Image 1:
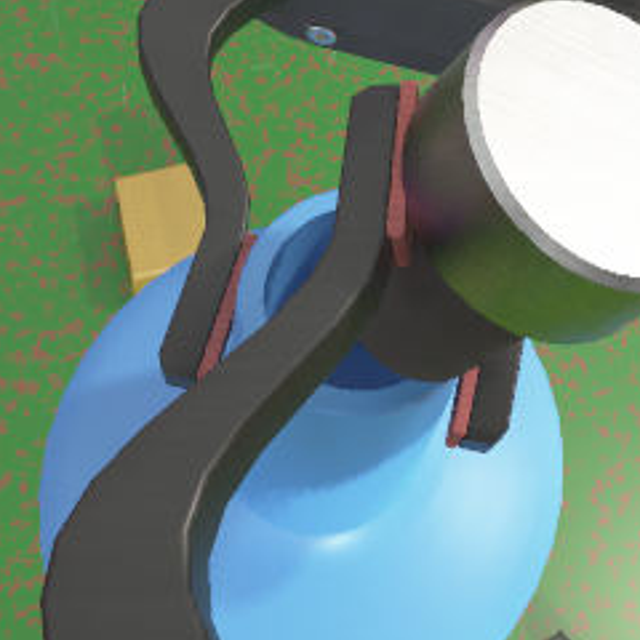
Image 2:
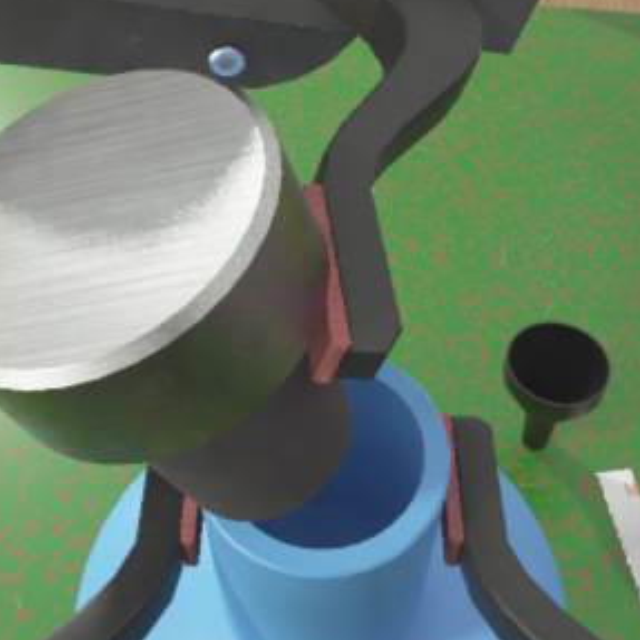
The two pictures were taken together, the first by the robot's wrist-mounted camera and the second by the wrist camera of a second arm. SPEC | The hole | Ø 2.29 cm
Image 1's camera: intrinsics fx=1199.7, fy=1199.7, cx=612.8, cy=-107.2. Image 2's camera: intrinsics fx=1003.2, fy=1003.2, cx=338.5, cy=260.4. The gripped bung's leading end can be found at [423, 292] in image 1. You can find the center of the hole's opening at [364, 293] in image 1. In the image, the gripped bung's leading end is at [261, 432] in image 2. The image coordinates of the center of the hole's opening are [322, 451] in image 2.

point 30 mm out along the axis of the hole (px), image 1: [404, 155]
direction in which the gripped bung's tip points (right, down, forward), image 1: [-0.55, 0.59, 0.59]
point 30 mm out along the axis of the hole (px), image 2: [323, 290]
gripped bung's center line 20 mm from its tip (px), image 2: [188, 336]
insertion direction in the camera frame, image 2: [-0.01, 0.62, 0.78]
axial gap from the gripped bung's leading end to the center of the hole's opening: 3.8 mm
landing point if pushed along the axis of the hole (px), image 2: [263, 448]
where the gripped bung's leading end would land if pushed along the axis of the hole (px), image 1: [418, 307]
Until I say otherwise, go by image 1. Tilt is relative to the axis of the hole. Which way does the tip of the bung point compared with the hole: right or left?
Left
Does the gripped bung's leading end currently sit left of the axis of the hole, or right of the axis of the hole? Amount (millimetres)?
6.6 mm right
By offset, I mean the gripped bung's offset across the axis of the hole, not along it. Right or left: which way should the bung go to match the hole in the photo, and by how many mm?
Left, 6.6 mm
